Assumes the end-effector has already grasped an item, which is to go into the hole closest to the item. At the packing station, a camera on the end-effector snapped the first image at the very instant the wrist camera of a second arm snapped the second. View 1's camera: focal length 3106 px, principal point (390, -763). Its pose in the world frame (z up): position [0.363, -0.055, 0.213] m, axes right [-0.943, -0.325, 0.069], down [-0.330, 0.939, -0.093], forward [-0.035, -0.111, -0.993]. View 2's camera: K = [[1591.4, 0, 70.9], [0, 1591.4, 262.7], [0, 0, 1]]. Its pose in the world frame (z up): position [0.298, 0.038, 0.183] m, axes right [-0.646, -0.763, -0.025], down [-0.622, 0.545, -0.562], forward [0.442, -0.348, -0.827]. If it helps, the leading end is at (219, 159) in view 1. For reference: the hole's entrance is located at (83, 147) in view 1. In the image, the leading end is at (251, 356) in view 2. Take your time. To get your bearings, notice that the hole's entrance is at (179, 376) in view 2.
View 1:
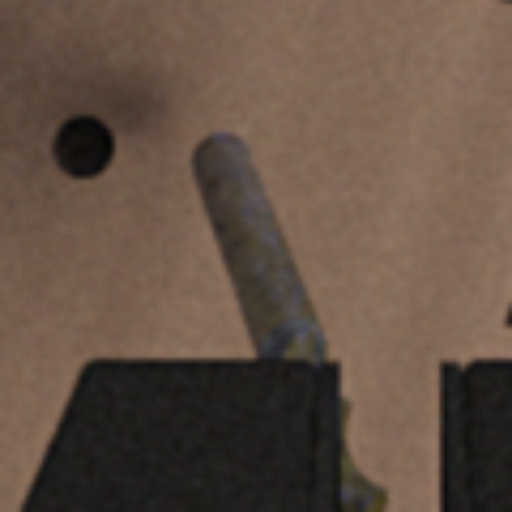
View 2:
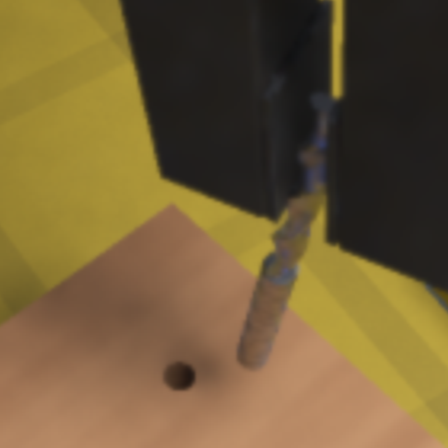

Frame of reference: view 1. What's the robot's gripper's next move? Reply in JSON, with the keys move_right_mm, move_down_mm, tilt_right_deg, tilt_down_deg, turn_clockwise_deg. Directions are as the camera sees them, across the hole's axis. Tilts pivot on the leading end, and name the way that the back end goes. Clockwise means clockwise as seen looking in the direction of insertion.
{"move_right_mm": -7.3, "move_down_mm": 1.0, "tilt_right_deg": -7, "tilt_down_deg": -10, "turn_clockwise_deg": 0}
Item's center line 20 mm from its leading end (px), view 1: (281, 322)
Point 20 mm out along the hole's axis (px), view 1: (72, 229)
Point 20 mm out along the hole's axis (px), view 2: (186, 268)
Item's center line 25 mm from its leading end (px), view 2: (282, 260)
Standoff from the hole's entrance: 8.7 mm
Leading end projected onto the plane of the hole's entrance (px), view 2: (246, 399)
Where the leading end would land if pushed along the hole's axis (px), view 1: (217, 127)
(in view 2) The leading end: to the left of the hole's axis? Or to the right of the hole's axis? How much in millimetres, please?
Right, 7.1 mm
